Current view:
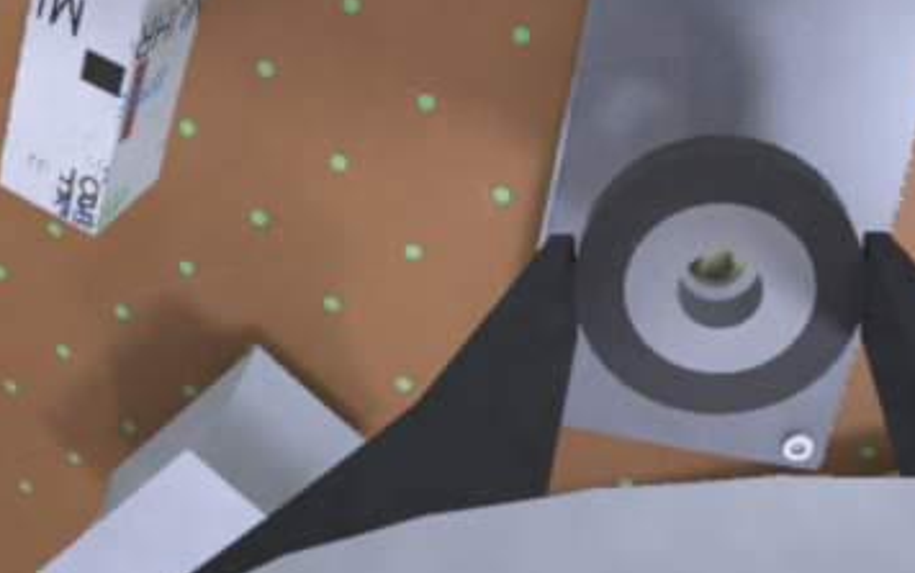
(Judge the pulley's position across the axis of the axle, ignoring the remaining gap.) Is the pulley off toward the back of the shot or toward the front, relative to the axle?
Toward the front

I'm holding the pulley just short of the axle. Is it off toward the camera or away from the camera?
It's off toward the camera.

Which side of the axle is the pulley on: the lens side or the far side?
the lens side
